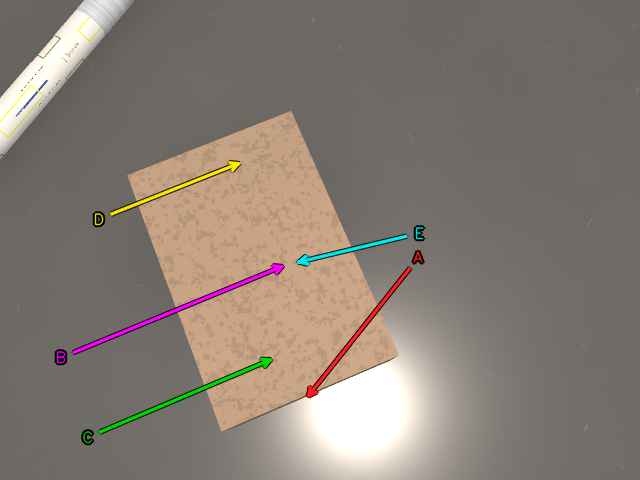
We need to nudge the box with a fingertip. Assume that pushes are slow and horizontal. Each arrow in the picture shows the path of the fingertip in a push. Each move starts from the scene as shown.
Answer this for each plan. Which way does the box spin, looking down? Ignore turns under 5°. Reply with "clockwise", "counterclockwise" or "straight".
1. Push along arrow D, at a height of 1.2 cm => clockwise
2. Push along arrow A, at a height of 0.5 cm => clockwise
